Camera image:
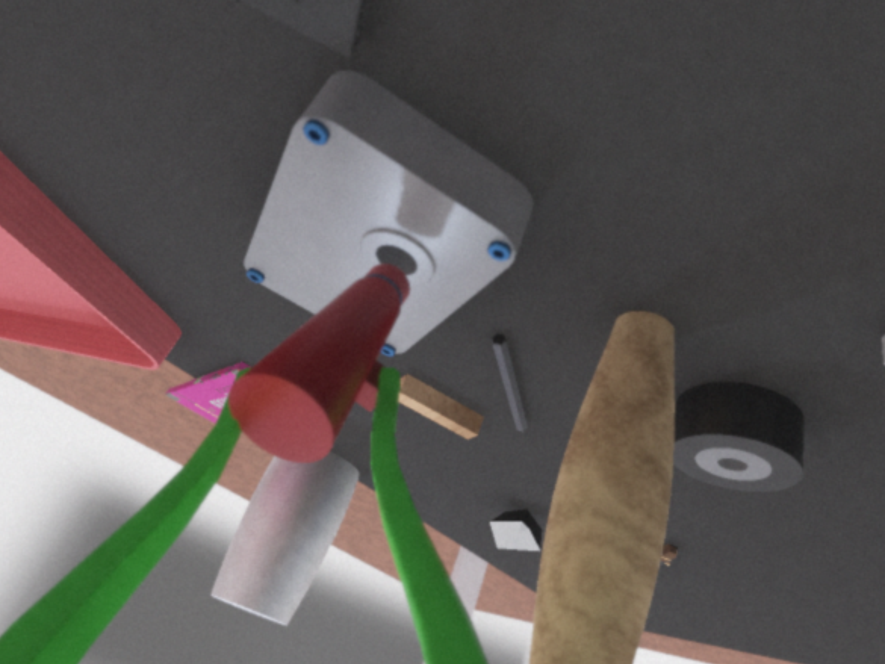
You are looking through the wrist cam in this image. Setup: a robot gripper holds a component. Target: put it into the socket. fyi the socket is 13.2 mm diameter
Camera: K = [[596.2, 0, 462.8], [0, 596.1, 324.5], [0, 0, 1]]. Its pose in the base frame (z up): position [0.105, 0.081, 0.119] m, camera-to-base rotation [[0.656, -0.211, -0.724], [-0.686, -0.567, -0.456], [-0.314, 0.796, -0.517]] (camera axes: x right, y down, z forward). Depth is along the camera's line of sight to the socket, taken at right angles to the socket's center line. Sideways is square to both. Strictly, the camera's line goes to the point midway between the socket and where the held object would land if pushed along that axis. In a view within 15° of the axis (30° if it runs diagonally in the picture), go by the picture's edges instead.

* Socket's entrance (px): (396, 260)
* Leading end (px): (389, 283)
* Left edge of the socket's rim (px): (376, 250)
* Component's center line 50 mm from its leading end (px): (299, 396)
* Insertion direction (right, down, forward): [0.31, -0.80, 0.52]
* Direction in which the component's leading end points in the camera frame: [0.29, -0.54, 0.79]
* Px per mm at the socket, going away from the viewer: 1.9
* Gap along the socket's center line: 10 mm
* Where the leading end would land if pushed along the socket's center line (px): (402, 256)

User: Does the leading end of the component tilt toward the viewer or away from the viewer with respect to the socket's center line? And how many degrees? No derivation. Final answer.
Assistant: Away, 21°

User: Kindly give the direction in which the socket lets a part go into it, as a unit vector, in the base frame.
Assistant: [0.00, 0.00, -1.00]

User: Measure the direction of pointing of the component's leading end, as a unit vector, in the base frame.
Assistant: [-0.27, -0.25, -0.93]

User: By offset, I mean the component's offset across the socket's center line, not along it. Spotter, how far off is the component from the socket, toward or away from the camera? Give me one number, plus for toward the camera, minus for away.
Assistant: +3 mm

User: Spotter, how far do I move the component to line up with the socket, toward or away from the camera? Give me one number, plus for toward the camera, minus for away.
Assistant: -3 mm

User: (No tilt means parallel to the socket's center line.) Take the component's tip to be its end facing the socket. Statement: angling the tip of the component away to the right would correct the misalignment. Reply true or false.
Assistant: false

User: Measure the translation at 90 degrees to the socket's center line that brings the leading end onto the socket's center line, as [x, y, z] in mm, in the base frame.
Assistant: [-3.4, -0.2, 0.0]

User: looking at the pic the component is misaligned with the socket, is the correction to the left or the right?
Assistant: to the left

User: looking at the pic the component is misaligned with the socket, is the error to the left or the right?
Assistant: to the right
